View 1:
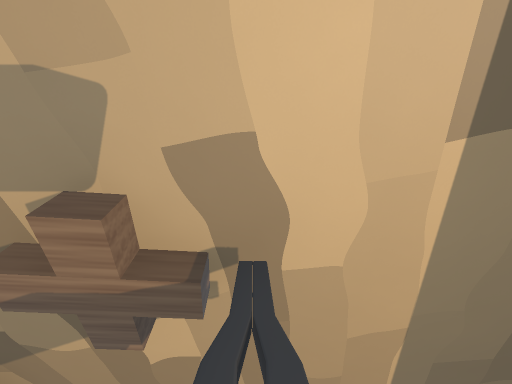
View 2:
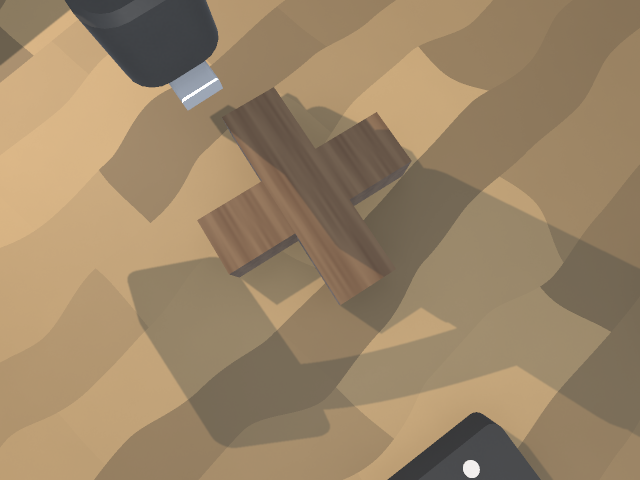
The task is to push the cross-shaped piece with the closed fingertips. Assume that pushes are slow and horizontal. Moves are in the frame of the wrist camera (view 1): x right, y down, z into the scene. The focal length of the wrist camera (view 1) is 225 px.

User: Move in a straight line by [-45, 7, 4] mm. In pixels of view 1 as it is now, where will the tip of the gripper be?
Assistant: [166, 281]

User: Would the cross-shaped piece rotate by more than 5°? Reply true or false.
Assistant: false
